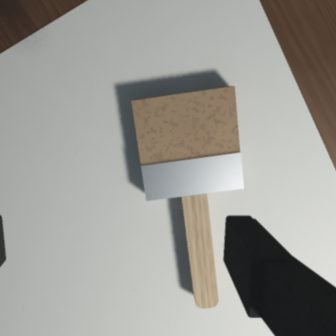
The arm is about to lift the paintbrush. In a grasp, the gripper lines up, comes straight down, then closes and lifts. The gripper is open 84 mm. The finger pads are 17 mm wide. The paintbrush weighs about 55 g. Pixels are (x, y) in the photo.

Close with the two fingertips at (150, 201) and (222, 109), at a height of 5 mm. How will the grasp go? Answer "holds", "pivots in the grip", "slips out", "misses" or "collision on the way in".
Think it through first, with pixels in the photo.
Way in: a finger hits the paintbrush at (215, 100).
Answer: collision on the way in
